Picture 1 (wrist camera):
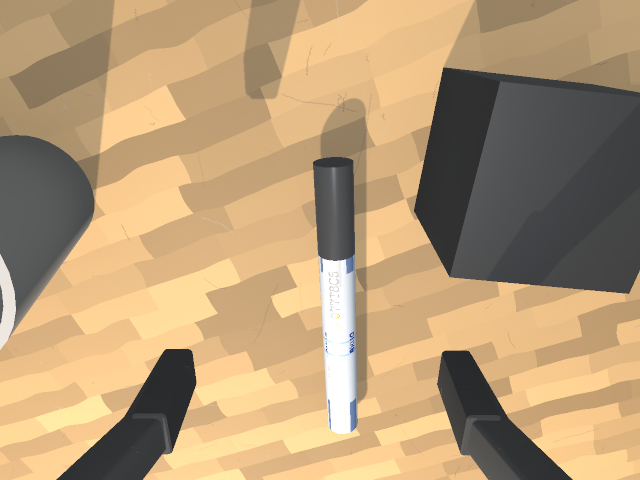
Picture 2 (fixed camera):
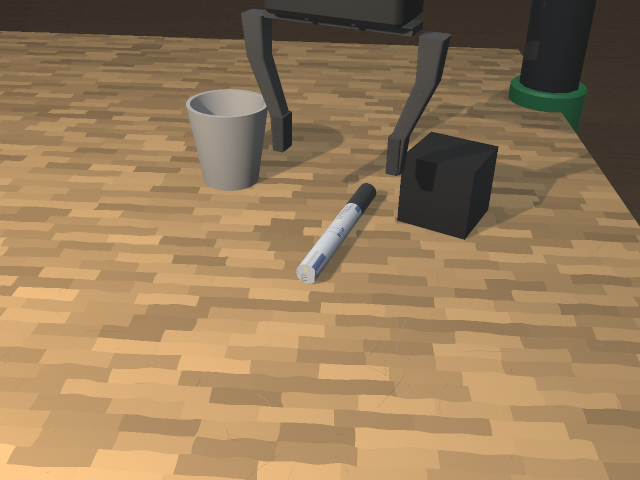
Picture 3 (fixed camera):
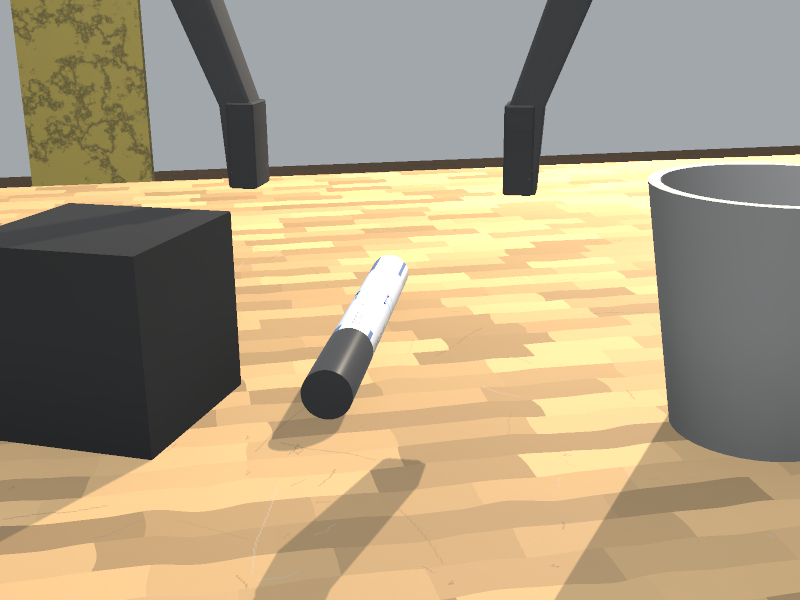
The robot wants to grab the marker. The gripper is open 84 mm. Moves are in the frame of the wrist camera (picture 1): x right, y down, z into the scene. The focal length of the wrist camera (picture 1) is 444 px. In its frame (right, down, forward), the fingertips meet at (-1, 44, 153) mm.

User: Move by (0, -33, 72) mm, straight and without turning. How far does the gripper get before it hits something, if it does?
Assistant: About 62 mm
